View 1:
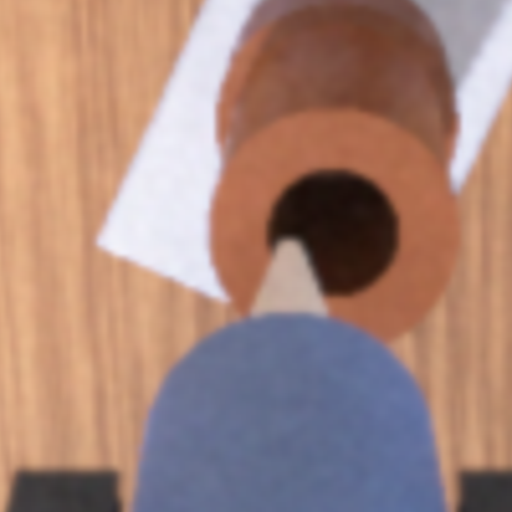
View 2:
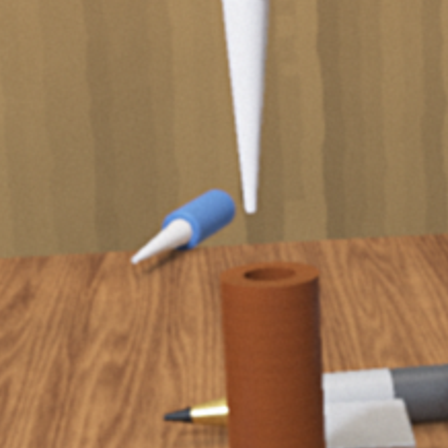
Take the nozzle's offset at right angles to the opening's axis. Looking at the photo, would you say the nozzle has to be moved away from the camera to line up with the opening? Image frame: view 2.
No

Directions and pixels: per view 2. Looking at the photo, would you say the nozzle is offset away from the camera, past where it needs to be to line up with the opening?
Yes

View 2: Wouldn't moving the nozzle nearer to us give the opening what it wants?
Yes

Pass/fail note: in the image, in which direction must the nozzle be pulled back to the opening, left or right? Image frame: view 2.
Right

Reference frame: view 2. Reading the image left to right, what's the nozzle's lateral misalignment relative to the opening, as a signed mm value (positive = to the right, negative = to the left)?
-3.1 mm

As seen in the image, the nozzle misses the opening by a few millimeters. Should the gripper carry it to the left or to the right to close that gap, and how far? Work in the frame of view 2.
To the right, 3.1 mm
